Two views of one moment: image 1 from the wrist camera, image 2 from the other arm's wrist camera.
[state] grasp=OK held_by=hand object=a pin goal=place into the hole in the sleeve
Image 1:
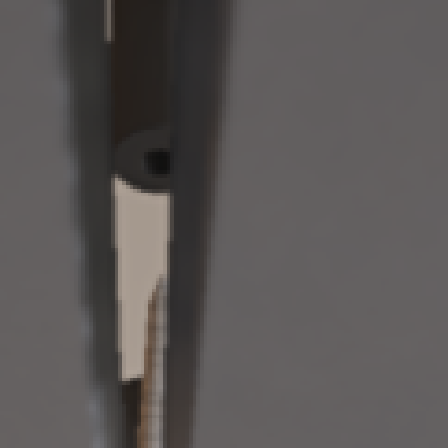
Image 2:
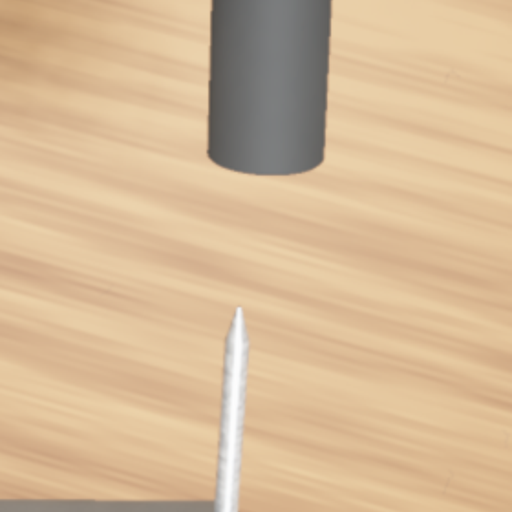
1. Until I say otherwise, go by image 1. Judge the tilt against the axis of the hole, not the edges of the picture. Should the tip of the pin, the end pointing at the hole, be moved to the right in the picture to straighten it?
No

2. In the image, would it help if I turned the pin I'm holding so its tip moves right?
No

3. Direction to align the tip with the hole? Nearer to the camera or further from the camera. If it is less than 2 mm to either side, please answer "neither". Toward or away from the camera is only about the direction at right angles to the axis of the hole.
further

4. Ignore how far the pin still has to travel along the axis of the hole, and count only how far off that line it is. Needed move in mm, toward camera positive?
-2.6 mm

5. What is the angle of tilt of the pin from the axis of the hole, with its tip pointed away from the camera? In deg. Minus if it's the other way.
+1

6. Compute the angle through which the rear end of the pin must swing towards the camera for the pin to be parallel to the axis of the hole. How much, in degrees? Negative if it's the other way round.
-1
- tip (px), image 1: [162, 274]
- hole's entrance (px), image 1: [159, 162]
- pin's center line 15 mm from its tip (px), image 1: [155, 371]
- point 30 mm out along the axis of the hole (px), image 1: [160, 348]
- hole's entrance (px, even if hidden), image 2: [265, 158]
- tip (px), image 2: [239, 306]
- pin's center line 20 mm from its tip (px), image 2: [230, 439]
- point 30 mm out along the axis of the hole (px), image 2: [256, 373]
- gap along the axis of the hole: 20.2 mm
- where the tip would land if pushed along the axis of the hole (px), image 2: [244, 159]
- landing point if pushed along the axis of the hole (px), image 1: [161, 149]

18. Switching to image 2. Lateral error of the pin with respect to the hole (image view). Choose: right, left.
Left
